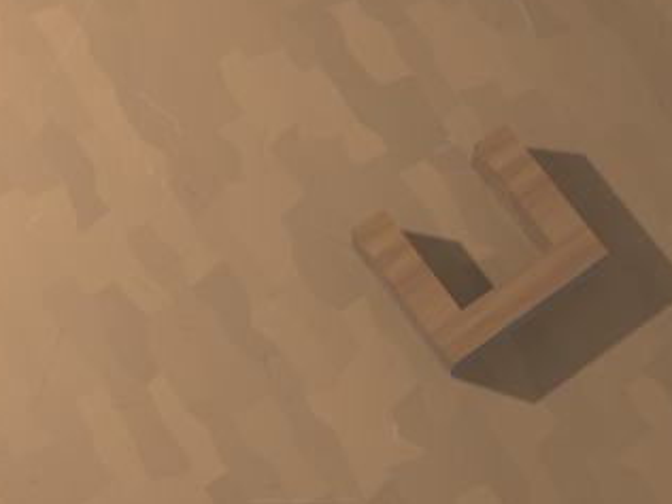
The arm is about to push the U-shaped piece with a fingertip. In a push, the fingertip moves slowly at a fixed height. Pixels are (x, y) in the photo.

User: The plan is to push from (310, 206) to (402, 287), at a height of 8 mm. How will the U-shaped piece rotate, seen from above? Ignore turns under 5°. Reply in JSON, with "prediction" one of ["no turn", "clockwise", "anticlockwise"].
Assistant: {"prediction": "anticlockwise"}
